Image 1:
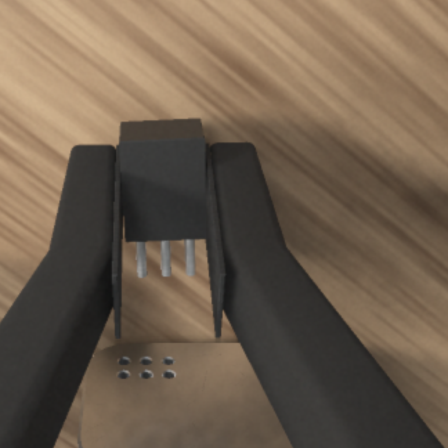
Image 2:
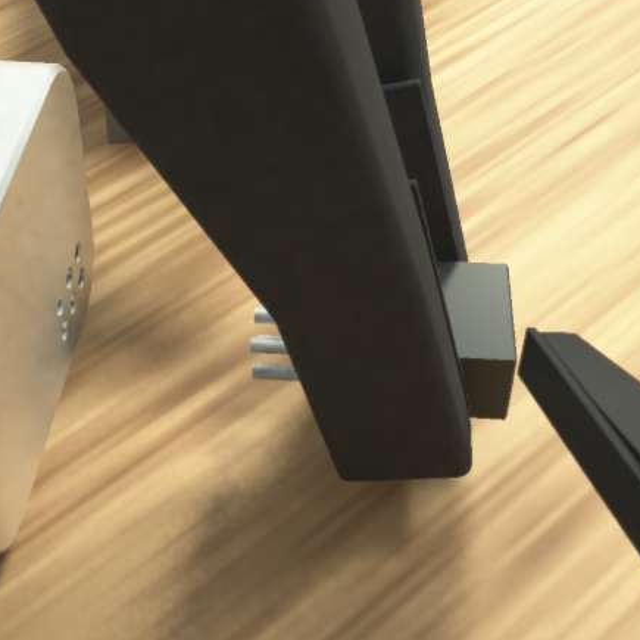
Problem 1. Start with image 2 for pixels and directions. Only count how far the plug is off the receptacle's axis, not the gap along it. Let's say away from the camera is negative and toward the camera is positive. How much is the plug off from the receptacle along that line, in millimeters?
+3.8 mm

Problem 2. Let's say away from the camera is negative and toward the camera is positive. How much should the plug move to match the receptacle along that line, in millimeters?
-3.8 mm

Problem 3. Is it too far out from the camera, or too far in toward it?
Too far in toward the camera, 3.8 mm.

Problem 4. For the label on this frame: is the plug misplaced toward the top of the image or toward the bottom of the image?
Bottom

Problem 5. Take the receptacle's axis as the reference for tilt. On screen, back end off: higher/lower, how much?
Higher, 3.0°

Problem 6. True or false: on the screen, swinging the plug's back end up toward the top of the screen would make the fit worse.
True
